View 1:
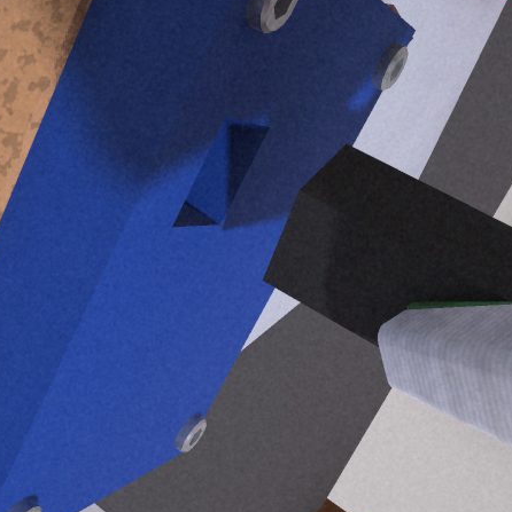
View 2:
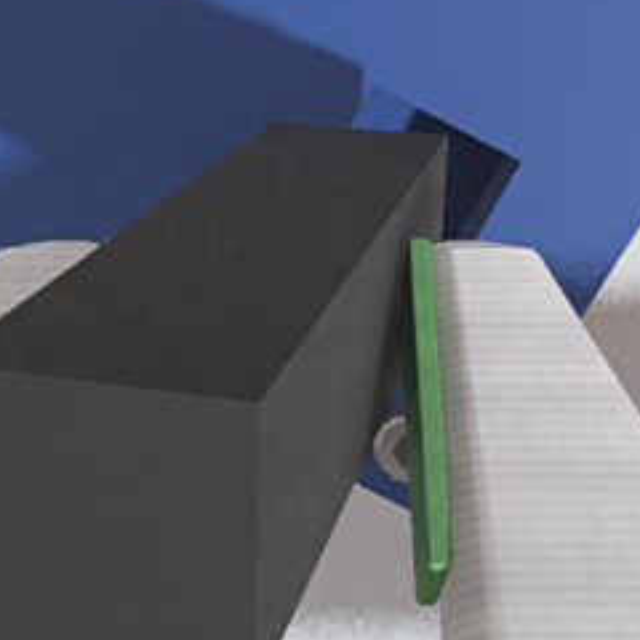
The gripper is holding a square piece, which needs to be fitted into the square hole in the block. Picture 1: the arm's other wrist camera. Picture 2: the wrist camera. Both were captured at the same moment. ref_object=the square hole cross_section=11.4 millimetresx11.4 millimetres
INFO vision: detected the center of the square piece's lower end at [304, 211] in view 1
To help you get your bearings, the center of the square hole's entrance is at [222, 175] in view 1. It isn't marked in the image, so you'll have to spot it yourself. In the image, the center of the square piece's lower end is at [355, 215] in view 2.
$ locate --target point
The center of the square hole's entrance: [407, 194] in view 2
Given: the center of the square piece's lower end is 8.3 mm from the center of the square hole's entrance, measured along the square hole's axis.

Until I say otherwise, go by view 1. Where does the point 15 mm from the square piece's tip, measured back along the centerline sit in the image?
[446, 288]

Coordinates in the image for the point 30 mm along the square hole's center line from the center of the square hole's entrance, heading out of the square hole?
[507, 338]

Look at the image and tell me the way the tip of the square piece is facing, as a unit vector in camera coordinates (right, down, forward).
[-0.81, -0.50, 0.30]

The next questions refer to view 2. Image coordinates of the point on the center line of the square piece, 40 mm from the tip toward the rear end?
[128, 495]

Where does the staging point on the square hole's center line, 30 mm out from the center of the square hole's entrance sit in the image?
[360, 367]

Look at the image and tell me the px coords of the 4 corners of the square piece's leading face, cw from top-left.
[272, 122], [448, 134], [436, 307], [269, 289]

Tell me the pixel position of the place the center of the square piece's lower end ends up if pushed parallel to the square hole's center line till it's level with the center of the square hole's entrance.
[368, 180]

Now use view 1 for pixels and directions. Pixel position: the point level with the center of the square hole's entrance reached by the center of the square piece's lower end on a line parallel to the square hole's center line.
[235, 172]

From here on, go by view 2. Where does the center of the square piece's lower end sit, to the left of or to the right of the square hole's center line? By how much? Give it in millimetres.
left, 2.9 mm

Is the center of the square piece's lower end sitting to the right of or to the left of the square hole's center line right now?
left

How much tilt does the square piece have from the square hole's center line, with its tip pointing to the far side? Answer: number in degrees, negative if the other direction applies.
1

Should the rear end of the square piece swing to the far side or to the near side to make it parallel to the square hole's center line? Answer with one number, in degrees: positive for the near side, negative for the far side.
-1

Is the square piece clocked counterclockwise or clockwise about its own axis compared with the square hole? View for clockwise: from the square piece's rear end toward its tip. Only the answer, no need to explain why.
counterclockwise

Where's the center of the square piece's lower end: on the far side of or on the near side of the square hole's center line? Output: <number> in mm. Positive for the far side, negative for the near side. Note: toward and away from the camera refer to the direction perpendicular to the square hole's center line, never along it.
-0.1

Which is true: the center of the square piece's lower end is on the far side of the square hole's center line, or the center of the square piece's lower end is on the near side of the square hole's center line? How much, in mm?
near side, 0.1 mm

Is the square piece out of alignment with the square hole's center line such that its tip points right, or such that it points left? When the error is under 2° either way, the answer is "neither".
right

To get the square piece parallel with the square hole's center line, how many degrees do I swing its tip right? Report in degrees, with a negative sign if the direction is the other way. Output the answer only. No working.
-6

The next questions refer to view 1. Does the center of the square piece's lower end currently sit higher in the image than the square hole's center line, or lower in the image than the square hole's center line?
higher

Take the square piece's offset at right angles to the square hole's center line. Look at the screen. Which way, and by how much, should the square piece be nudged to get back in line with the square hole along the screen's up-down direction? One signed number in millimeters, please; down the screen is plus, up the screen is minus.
+0.8 mm

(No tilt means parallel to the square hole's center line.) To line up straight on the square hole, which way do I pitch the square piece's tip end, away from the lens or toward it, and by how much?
Away from the lens, 6°

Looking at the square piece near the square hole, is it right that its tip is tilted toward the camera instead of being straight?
Yes
